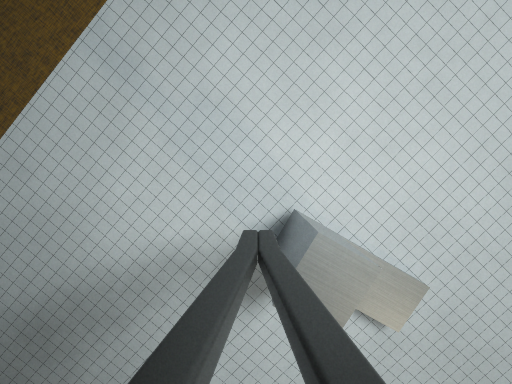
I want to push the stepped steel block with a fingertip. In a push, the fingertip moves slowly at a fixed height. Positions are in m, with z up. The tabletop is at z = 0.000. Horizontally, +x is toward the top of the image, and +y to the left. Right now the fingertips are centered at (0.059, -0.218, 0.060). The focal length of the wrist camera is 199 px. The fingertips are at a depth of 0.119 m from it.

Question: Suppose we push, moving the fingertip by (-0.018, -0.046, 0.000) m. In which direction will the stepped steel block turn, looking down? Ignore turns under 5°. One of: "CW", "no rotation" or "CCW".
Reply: CW
